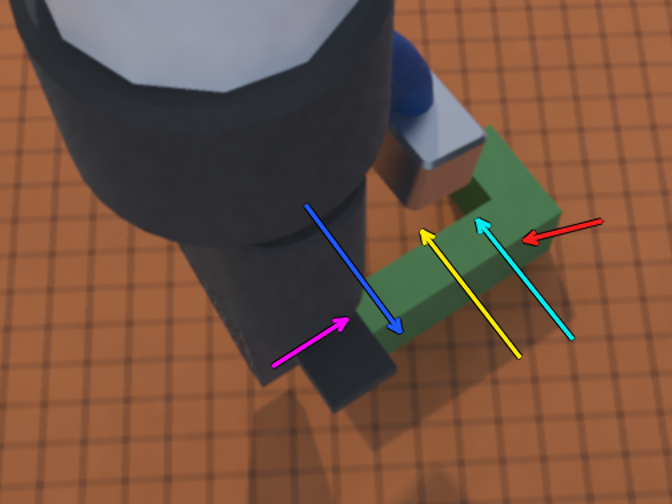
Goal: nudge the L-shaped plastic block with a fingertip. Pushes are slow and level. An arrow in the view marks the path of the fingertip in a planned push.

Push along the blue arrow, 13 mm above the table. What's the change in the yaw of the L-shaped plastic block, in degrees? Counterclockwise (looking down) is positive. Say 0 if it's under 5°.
26
